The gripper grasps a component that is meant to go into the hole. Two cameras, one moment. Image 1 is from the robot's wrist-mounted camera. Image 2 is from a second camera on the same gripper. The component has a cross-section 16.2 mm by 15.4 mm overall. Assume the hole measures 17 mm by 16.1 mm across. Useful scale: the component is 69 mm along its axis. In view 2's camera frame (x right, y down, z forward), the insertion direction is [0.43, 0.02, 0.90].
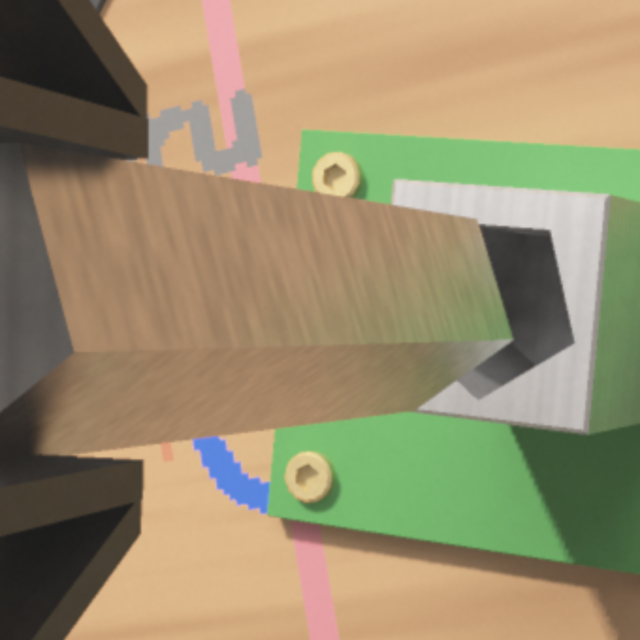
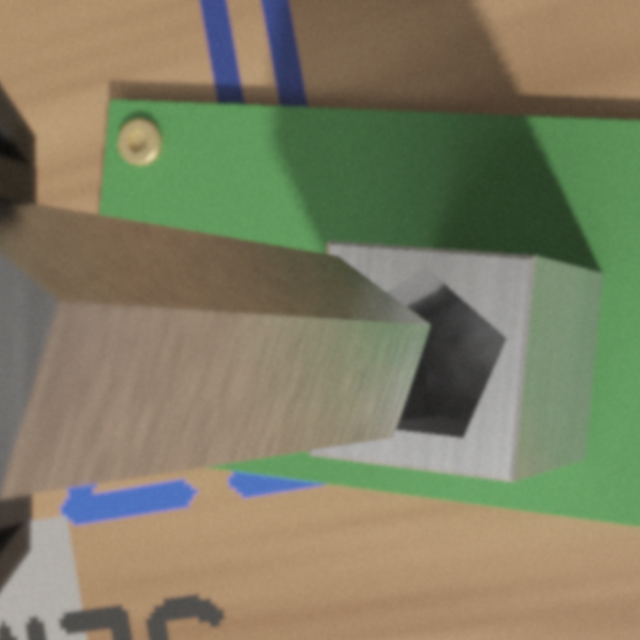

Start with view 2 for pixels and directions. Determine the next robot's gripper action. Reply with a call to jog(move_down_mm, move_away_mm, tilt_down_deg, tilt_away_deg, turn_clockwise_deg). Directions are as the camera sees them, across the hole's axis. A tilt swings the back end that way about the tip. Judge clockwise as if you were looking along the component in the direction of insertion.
jog(0.3, -1.0, 0, 0, 5)
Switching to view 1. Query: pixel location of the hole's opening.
[487, 303]
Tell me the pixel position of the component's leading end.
[415, 304]
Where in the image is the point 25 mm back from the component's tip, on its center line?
[293, 301]
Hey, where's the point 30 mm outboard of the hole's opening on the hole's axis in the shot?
[370, 300]
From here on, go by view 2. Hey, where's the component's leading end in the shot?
[337, 355]
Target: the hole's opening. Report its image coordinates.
[417, 358]
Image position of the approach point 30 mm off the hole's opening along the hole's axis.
[320, 358]
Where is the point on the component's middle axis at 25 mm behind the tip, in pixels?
[232, 354]
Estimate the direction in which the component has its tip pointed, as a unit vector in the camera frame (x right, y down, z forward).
[0.43, 0.02, 0.90]
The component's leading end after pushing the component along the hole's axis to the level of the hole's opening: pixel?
[407, 355]
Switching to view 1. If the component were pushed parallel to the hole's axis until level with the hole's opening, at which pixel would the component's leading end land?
[497, 307]
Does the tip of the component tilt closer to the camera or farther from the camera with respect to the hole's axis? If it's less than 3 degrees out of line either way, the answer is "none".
none
